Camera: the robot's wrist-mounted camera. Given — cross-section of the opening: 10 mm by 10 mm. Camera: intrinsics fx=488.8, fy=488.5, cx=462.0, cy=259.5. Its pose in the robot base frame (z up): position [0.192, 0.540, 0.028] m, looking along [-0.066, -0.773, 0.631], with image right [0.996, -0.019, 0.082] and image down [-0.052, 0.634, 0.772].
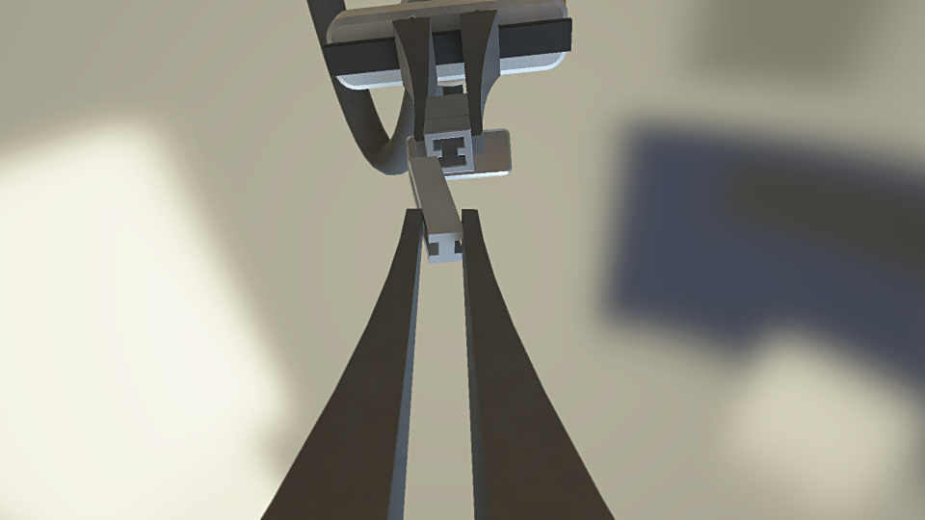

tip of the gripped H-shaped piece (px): (423, 169)
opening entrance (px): (449, 152)
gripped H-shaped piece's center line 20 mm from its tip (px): (432, 201)
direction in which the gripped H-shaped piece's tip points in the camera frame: [-0.20, -0.60, 0.78]
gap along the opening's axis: 9.8 mm
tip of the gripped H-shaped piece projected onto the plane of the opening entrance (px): (424, 155)

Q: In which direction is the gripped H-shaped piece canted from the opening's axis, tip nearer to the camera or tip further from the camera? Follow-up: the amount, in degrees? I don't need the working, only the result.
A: 1° further

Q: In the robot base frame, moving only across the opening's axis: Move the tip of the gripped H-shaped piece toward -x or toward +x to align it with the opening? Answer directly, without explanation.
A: +x

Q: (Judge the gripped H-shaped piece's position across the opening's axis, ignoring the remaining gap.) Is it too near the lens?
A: No

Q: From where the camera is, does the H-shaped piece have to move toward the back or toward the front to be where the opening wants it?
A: front

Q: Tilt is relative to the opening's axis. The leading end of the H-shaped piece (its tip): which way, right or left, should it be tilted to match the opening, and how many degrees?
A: Right, 10°

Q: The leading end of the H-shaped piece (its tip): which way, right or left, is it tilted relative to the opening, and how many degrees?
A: Left, 10°

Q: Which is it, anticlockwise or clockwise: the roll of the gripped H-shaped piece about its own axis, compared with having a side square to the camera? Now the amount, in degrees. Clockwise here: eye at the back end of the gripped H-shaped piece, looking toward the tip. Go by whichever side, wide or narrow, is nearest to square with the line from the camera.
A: 14° clockwise

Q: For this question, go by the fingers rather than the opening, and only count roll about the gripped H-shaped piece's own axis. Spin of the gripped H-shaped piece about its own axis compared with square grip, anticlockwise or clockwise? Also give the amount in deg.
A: 0°

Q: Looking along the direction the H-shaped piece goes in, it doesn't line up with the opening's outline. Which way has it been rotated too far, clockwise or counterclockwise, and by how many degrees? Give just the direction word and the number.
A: clockwise 7

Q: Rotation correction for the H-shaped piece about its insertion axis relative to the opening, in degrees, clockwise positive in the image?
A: -7

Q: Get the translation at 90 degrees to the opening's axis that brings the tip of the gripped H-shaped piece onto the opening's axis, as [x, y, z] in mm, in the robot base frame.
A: [8.3, -0.4, -0.2]

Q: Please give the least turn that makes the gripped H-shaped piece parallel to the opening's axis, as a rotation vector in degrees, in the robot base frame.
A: [0, 0, 10]

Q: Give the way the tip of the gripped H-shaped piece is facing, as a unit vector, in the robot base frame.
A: [-0.22, -0.98, 0.01]
